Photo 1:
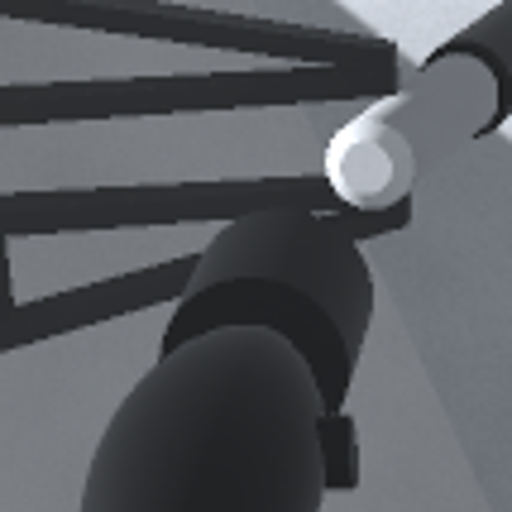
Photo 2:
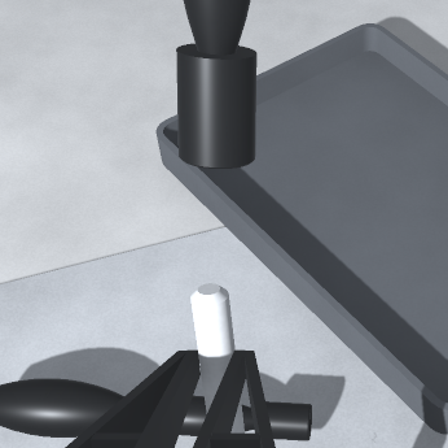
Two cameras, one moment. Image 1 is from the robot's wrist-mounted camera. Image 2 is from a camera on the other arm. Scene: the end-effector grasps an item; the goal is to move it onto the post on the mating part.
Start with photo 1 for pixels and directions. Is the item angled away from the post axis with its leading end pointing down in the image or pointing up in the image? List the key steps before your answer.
Leading end at x=284, y=293
30 mm back along its center line: x=220, y=452
If it were straight, that would be at x=145, y=412
The difference has a component of 39.7 px down in the image
At about 18.14 px/mm, that's 39.7 / 18.14 = 2.2 mm
Its back end leans asin(2.2 / 30) = 4° that way, so its leading end points up in the image
So: up

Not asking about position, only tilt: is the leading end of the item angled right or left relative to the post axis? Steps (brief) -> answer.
Leading end at x=284, y=293
30 mm back along its center line: x=220, y=452
If it were straight, that would be at x=145, y=412
The difference has a component of 70.7 px right
At about 18.24 px/mm, that's 70.7 / 18.24 = 3.9 mm
Its back end leans asin(3.9 / 30) = 7° that way, so its leading end points left
So: left

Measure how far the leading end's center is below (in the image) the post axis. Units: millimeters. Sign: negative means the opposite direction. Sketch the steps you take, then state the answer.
Leading end at x=284, y=293, post at x=365, y=167
Gap along the axis ≈ 22.3 mm
Pushed straight on, it lands at x=366, y=222
Its miss has a component of 55.1 px down in the image
Scale that way ≈ 14.77 px/mm
Offset = 55.1 / 14.77 = 3.7 mm
So: 3.7
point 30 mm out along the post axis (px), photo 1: x=250, y=259
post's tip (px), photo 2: x=208, y=289
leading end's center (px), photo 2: x=217, y=158
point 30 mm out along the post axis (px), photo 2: x=185, y=106
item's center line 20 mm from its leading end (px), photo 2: x=216, y=15
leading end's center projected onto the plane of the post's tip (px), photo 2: x=232, y=290

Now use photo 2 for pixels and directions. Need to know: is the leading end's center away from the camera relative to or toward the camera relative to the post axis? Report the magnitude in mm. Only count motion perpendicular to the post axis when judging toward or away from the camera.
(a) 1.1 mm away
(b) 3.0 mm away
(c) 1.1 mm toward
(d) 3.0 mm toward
c
